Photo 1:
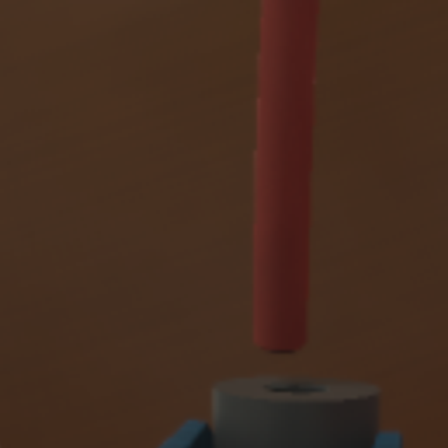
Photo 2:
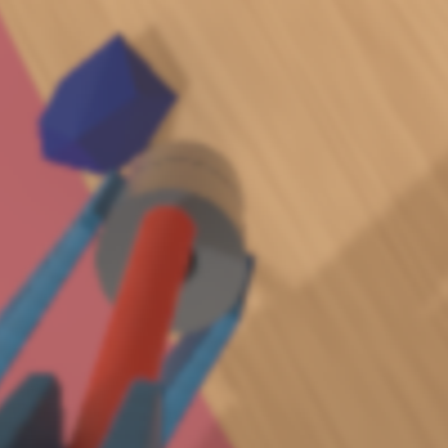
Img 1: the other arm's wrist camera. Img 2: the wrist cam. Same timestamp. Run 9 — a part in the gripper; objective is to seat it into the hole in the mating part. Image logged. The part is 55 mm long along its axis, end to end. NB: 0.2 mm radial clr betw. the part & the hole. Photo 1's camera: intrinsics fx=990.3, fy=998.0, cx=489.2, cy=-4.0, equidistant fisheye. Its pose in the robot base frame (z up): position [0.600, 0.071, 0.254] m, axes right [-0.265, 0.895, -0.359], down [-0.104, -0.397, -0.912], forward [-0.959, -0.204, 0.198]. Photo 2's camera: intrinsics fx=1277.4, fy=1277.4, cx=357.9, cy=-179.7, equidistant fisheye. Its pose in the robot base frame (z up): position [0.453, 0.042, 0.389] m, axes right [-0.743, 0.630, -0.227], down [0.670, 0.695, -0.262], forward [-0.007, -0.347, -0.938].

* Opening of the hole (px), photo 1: [296, 387]
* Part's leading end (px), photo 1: [280, 345]
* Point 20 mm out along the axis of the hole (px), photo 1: [297, 207]
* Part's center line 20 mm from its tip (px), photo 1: [283, 176]
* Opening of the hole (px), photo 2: [170, 262]
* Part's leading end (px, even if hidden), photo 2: [169, 226]
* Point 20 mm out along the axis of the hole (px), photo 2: [161, 307]
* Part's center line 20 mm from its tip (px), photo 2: [143, 314]
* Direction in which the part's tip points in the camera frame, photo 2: [0.00, -0.16, 0.99]
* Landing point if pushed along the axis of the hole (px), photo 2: [170, 219]
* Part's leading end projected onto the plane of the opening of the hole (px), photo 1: [280, 381]
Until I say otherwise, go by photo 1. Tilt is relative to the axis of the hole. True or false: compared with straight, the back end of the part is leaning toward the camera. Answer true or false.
true
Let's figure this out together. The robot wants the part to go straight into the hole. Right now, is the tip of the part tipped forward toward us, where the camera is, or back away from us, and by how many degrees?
Back away from us, 16 degrees.
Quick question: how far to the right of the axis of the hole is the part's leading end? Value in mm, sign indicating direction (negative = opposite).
-1.8
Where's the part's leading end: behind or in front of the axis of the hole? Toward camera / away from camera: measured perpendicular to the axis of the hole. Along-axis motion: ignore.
Behind
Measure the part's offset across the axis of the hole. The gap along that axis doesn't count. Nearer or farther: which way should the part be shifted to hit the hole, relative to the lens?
Nearer
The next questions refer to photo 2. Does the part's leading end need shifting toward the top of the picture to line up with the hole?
No
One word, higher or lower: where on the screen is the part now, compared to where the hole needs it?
higher
